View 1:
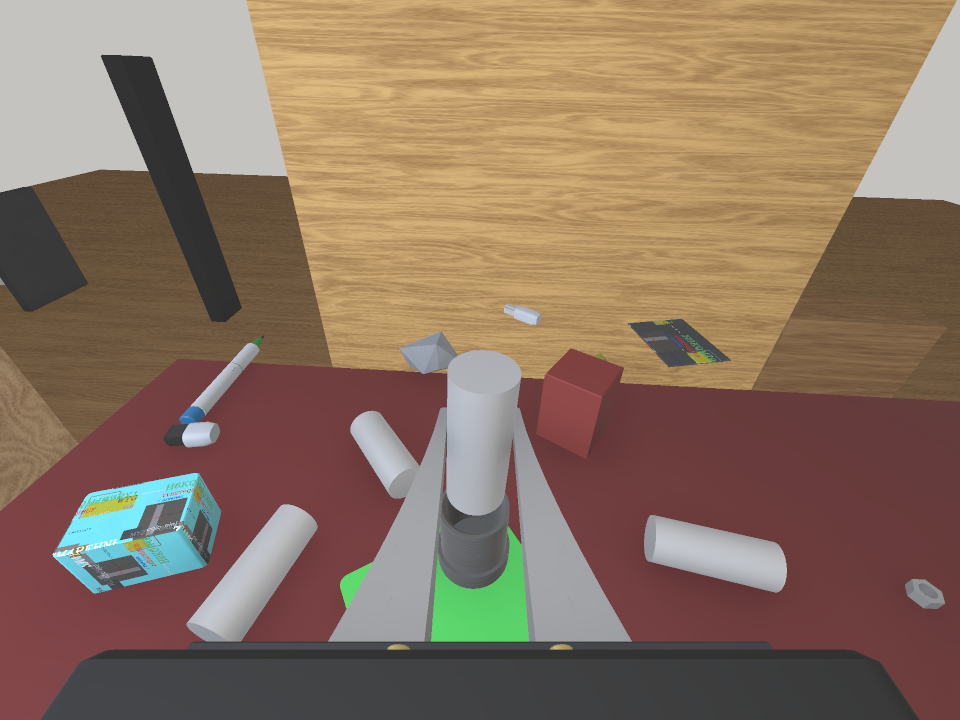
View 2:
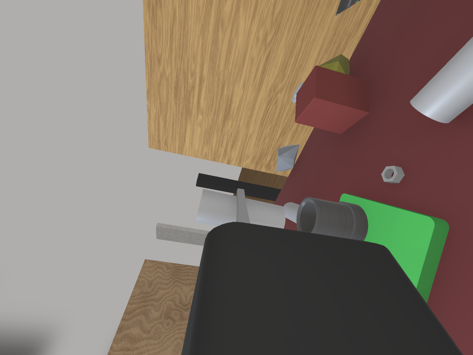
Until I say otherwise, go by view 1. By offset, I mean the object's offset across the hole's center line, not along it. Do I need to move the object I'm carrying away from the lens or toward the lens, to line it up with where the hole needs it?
I need to move it away from the lens.

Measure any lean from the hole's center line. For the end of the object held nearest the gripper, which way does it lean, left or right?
right
